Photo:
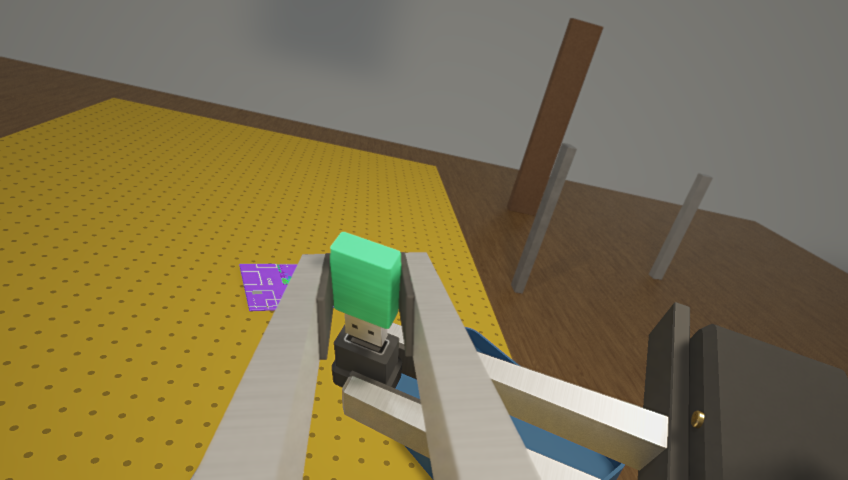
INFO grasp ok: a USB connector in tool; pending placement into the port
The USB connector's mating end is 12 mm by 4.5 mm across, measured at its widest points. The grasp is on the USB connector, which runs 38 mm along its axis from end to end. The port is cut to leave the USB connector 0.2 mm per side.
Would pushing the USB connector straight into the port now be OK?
Yes. It's lined up and straight, so guide it straight in.
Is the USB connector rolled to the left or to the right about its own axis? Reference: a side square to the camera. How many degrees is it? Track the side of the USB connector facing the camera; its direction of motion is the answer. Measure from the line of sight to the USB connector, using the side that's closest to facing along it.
Left, 27 degrees
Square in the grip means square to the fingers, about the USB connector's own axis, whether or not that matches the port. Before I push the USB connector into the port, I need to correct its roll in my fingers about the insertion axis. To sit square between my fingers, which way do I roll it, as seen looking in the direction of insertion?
Counterclockwise
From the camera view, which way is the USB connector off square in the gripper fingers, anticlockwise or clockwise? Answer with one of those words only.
clockwise
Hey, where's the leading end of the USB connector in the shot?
(366, 334)
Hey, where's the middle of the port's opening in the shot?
(366, 340)
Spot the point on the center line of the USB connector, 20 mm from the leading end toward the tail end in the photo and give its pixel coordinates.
(365, 293)
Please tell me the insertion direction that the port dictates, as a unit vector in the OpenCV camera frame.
[-0.07, 0.70, 0.71]
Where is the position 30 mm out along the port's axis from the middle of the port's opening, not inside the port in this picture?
(365, 278)
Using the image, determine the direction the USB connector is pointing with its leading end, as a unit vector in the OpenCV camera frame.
[-0.08, 0.69, 0.72]
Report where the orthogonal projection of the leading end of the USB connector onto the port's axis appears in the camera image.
(366, 334)
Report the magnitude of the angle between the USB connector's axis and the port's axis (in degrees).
0 degrees
